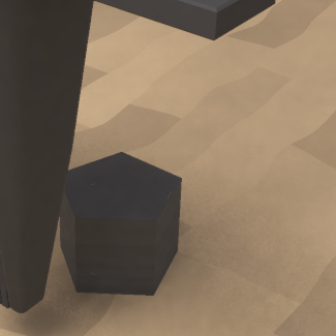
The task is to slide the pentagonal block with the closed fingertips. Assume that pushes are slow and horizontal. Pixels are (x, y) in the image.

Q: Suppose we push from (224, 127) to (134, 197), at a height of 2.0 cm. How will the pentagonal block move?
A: It slides along with almost no turn.
